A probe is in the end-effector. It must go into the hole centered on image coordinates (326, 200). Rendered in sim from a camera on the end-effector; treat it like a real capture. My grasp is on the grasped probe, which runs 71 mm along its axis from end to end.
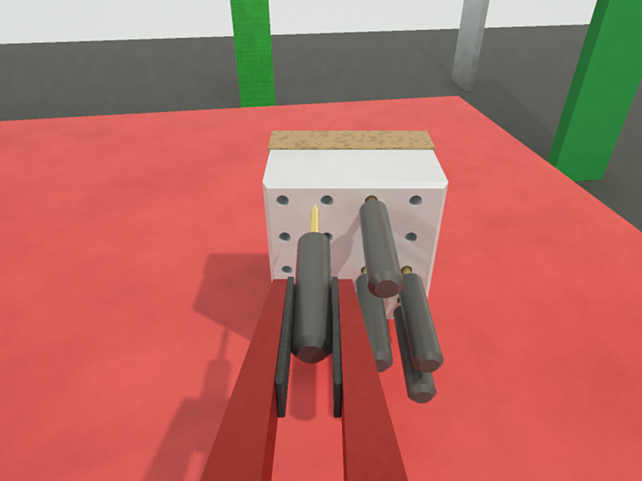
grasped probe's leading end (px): (314, 204)
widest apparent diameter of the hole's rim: 13 px
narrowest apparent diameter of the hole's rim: 11 px
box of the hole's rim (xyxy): [320, 195, 333, 206]
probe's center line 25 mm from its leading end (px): (313, 245)
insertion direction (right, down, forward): [0.00, -0.58, 0.82]
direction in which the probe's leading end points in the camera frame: [0.00, -0.62, 0.78]
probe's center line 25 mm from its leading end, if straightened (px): (313, 241)
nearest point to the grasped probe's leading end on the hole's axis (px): (327, 215)
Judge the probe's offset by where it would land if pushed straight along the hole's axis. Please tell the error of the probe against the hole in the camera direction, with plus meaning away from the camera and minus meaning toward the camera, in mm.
-5 mm
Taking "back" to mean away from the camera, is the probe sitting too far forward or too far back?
too far forward
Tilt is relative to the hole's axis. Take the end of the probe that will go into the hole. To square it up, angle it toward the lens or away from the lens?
Away from the lens
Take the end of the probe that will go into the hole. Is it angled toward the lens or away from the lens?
Toward the lens
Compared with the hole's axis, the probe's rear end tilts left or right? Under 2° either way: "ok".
ok
